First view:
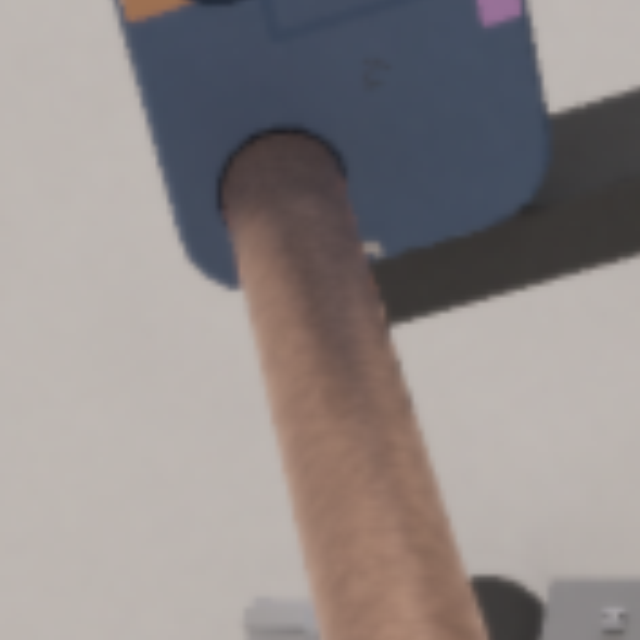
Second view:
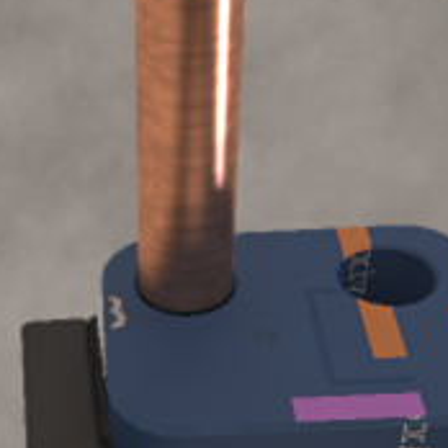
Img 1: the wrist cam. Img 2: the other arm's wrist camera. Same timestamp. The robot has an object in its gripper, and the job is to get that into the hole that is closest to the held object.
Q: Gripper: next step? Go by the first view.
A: It's lined up and straight, so guide it straight in.
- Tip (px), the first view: [282, 190]
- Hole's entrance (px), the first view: [282, 189]
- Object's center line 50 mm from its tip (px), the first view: [346, 431]
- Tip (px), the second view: [185, 282]
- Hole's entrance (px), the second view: [185, 283]
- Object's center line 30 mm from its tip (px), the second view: [189, 57]
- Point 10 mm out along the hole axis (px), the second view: [187, 215]
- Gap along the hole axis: 0.2 mm
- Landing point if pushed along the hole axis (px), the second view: [185, 283]
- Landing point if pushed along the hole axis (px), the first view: [282, 189]
